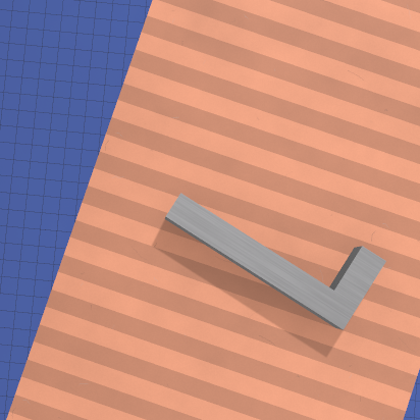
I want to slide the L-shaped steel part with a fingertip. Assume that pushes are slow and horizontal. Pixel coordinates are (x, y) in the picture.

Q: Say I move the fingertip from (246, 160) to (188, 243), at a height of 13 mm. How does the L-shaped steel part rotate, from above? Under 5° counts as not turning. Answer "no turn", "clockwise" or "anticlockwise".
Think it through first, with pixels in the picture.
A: In the picture, it goes mostly down.
The center of mass is at (279, 264).
The push's line passes left of the center of mass.
Pushing down, left of the center of mass, turns it counterclockwise.
Answer: anticlockwise
